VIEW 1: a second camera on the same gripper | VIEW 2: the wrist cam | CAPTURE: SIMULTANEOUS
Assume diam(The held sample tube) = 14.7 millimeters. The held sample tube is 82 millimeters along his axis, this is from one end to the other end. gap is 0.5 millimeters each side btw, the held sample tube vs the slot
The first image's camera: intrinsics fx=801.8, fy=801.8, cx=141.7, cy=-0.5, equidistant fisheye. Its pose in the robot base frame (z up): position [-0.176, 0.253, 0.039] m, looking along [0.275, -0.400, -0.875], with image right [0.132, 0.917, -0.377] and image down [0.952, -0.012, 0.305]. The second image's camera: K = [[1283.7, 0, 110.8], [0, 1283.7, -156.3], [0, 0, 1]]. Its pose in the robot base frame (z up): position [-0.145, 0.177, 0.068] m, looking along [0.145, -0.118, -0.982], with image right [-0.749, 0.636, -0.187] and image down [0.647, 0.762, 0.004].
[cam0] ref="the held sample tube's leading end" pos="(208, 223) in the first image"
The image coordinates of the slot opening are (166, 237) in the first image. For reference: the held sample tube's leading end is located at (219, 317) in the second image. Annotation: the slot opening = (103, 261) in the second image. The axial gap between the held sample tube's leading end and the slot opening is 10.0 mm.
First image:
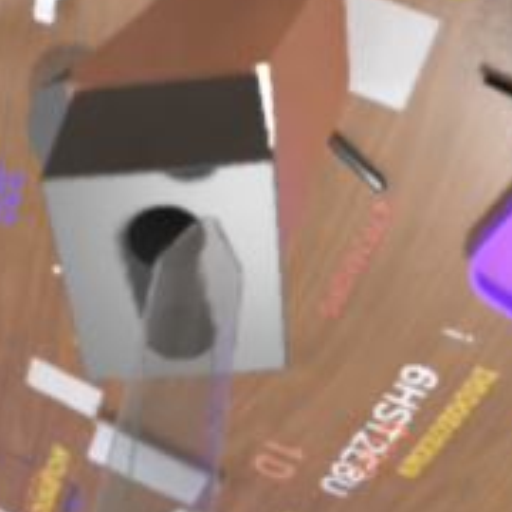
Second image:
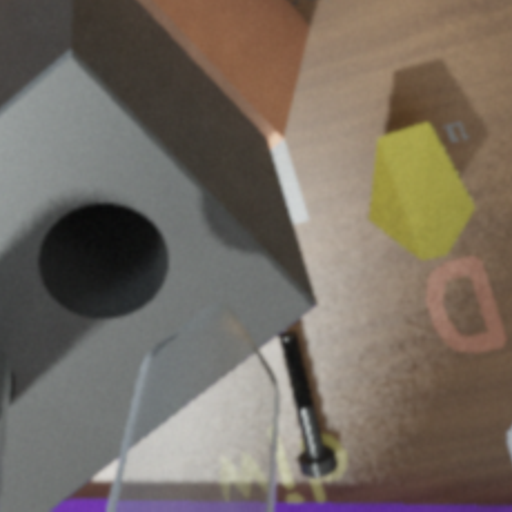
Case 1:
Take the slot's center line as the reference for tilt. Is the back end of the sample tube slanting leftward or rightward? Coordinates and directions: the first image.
It slants leftward.
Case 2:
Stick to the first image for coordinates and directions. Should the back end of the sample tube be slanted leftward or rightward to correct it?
It should be slanted rightward.
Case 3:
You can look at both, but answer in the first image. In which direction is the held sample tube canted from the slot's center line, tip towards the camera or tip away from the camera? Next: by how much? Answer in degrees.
9 degrees towards
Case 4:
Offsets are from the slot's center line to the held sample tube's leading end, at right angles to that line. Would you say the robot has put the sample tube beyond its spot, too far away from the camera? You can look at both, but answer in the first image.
No
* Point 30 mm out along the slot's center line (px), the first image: (157, 336)
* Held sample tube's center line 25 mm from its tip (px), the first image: (189, 326)
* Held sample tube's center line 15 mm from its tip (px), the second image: (206, 405)
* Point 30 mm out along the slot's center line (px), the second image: (108, 434)
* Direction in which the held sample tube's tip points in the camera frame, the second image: [0.17, -0.23, 0.96]
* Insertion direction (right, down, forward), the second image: [-0.02, -0.24, 0.97]
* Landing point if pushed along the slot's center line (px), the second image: (211, 267)
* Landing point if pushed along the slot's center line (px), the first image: (208, 194)
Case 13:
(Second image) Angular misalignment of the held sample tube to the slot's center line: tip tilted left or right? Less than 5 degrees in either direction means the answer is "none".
Right
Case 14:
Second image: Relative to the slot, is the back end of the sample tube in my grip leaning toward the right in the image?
No
